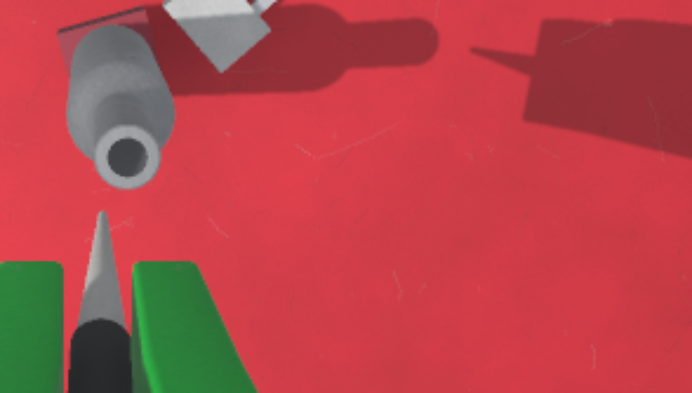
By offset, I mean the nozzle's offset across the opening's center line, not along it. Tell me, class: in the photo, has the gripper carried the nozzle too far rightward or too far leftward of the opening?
It has carried it too far leftward.
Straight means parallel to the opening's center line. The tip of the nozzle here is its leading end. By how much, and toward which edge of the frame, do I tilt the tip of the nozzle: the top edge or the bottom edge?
12° toward the bottom edge
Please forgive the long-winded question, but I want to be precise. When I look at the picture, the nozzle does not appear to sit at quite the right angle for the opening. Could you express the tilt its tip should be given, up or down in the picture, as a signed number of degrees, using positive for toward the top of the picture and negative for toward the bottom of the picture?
-12°
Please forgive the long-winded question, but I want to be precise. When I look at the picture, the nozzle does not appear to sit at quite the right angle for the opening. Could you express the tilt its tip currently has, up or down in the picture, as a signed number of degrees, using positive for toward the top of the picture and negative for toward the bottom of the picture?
+12°
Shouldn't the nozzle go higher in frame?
Yes
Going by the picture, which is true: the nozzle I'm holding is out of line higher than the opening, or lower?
lower
